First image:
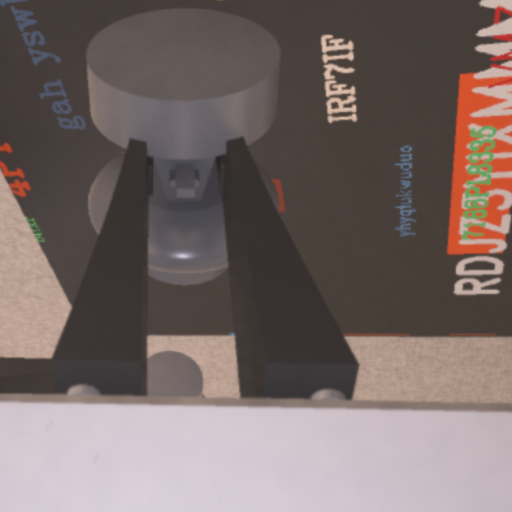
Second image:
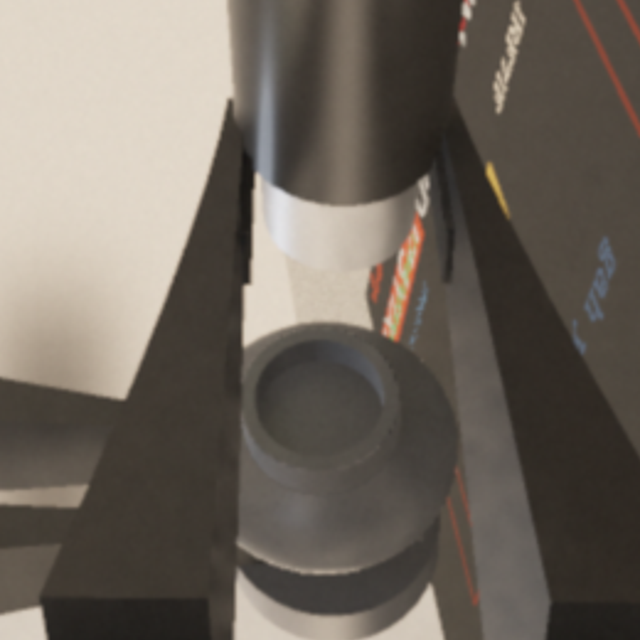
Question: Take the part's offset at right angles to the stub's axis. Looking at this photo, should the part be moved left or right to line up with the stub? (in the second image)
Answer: It should be moved right.
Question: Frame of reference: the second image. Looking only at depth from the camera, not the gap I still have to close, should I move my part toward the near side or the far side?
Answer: Toward the near side.
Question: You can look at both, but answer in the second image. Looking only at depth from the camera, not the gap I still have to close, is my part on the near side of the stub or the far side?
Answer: It's on the far side.
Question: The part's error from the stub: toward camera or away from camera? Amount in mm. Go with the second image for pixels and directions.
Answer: Away from camera, 4 mm.
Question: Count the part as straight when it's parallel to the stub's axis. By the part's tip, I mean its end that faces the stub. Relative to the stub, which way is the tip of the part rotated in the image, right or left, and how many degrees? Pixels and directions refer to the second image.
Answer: Left, 3 degrees
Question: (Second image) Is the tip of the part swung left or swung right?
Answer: It's swung left.
